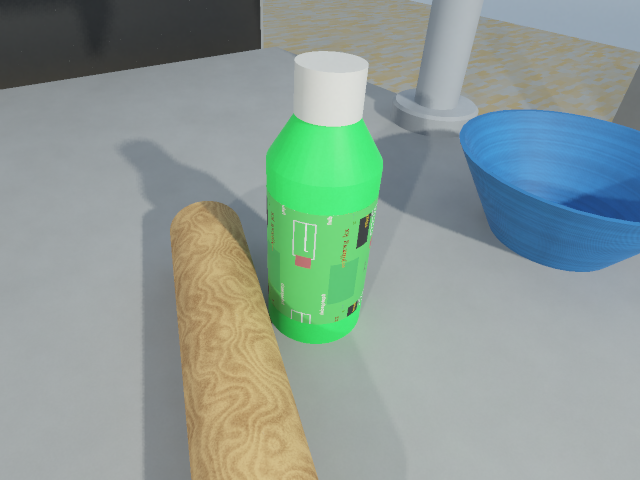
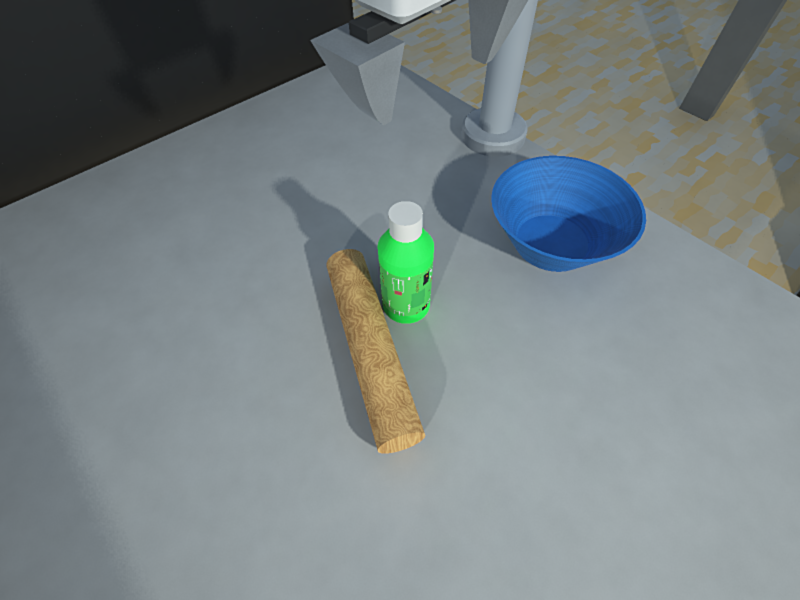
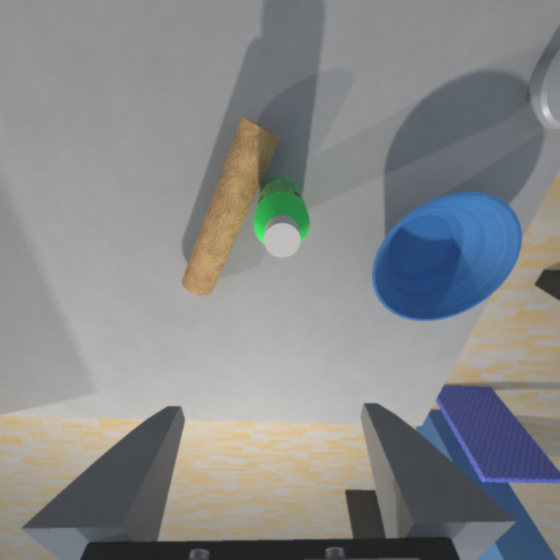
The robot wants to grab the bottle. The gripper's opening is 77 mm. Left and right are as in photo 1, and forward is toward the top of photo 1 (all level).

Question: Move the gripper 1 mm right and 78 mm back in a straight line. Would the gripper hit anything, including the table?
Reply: No
